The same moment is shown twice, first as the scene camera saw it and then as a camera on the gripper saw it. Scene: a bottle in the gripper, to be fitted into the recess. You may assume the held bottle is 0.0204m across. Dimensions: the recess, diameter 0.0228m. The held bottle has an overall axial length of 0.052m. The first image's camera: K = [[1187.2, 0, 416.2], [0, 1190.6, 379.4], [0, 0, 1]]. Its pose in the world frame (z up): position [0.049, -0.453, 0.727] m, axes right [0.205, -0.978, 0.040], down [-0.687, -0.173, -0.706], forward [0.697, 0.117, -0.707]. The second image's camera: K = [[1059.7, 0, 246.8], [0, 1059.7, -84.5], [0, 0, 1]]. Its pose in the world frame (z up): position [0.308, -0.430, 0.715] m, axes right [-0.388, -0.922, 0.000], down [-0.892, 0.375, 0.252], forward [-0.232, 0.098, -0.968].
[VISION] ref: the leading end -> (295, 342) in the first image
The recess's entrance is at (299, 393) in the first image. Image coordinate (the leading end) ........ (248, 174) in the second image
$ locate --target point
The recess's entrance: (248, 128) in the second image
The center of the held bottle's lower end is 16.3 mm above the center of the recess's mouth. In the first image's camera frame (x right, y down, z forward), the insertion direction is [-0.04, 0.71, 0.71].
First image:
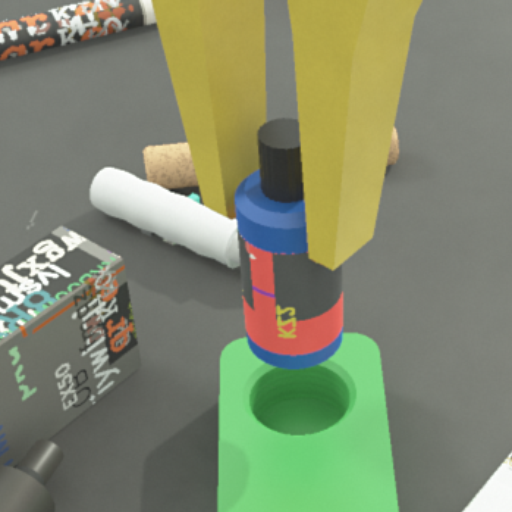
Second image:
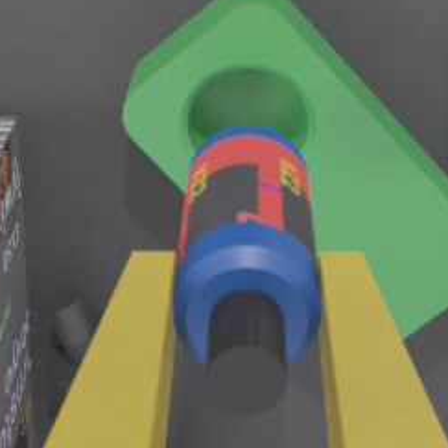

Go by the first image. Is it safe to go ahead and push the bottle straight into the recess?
Yes. It's lined up and straight, so slide it straight in.
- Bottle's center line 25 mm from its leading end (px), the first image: (290, 250)
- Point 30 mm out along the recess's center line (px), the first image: (295, 292)
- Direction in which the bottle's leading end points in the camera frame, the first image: [-0.04, 0.71, 0.71]
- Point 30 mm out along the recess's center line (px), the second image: (248, 212)
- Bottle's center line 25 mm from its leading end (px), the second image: (247, 256)
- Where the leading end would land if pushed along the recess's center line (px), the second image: (248, 131)
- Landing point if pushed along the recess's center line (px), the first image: (297, 395)
